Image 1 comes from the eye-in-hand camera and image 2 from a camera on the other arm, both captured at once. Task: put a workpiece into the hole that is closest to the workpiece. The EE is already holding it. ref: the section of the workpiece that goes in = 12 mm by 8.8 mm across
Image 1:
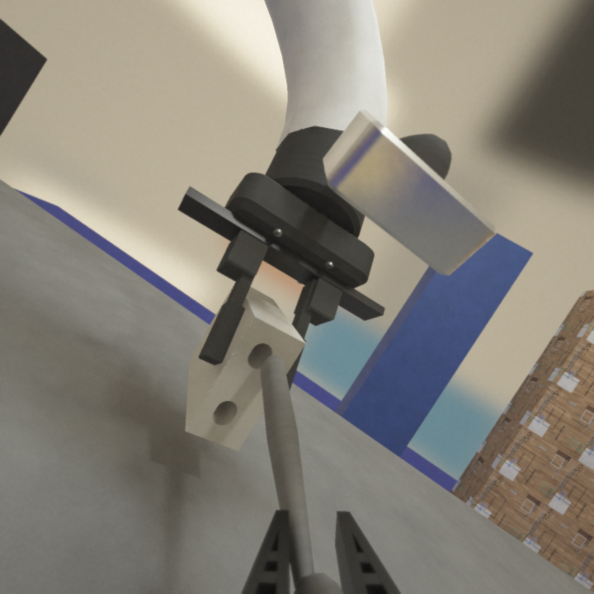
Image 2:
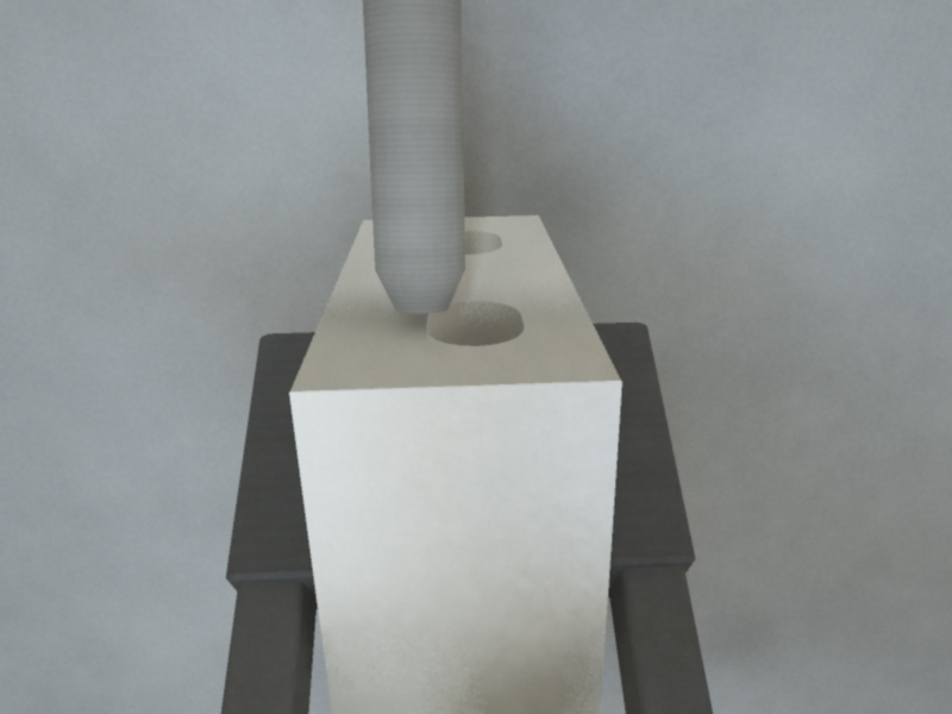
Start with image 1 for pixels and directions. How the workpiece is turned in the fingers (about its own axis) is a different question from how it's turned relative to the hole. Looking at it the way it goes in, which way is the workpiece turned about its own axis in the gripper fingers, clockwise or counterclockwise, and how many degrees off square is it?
32° clockwise

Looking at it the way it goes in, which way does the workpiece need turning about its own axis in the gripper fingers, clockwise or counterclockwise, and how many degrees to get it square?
32° counterclockwise

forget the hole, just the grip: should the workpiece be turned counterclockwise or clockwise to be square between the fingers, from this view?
counterclockwise

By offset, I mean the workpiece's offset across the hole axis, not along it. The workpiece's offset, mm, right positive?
3.6 mm

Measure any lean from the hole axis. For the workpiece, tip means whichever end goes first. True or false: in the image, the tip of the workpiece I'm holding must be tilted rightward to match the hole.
False

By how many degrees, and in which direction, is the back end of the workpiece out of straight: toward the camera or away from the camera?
5°, away from the camera

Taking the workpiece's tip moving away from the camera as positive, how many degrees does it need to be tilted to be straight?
5°

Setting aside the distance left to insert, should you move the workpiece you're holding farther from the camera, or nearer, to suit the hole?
Nearer

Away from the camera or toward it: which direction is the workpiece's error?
Away from the camera.
